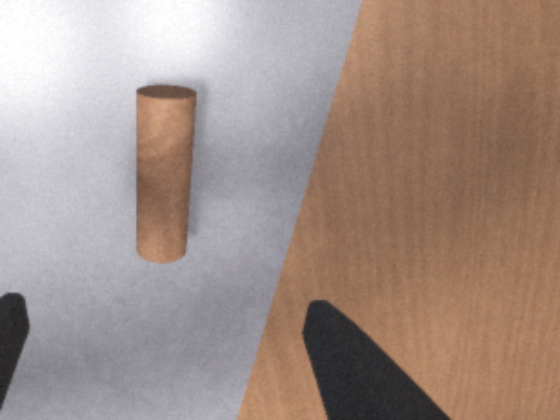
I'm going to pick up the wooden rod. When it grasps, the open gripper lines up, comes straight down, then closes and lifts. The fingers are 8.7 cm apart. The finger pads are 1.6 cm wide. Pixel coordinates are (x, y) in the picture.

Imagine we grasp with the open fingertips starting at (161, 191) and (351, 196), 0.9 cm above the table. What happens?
A finger hits the wooden rod on the way in.
